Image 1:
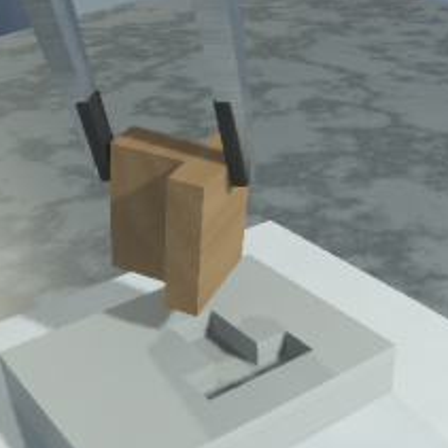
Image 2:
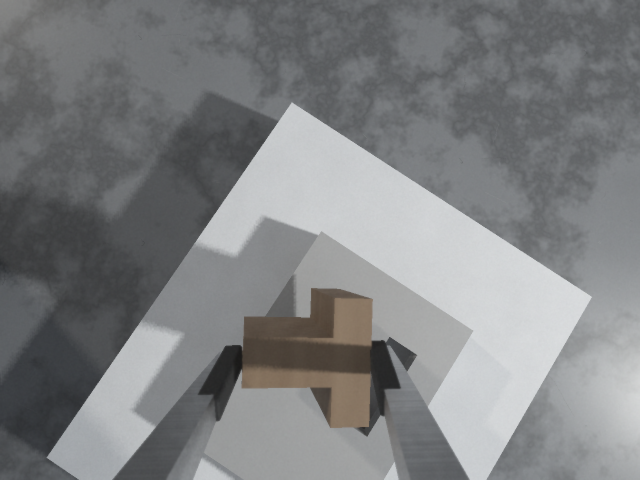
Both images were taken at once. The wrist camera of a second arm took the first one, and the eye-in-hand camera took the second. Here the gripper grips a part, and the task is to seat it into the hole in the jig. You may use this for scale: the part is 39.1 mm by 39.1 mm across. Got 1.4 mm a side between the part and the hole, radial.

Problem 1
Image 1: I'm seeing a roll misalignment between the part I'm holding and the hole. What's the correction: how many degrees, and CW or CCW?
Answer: 31.4° CW
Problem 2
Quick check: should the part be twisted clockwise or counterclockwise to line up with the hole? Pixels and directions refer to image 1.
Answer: clockwise
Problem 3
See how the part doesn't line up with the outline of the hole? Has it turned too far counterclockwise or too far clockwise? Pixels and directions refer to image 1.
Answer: counterclockwise
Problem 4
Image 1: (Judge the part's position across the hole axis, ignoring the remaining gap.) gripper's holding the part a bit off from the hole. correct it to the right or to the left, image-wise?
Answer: to the right
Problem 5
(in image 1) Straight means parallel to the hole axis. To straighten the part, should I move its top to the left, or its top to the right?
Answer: Top to the left
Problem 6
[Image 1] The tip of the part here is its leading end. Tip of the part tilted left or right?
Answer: Left
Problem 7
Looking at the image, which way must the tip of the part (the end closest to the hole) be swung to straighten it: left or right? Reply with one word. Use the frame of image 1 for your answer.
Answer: right
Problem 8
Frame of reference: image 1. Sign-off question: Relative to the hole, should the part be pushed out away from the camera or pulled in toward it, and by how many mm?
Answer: In toward the camera, 26.8 mm
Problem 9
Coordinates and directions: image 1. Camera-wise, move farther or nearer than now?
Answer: Nearer
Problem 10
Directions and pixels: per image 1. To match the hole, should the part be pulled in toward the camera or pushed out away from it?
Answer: Pulled in
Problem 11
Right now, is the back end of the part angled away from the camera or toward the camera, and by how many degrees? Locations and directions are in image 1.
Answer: Toward the camera, 5.7 degrees
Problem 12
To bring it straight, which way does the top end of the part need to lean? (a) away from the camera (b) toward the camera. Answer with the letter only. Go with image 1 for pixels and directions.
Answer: a
